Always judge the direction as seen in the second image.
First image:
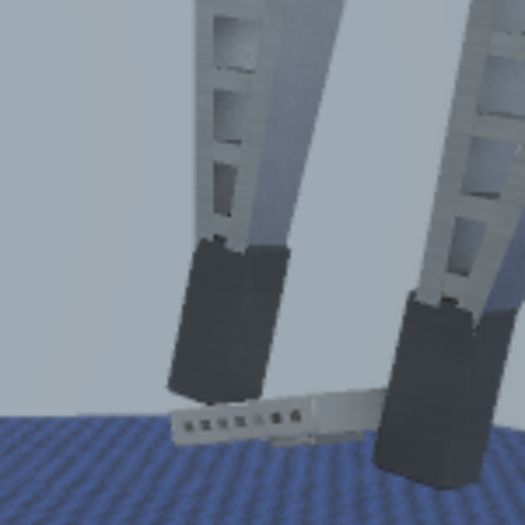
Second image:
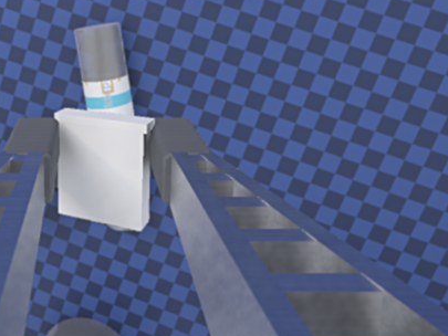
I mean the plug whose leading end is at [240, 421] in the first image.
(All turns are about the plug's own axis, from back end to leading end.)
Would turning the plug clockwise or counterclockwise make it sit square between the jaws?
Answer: Counterclockwise
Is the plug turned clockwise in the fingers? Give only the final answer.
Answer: Yes
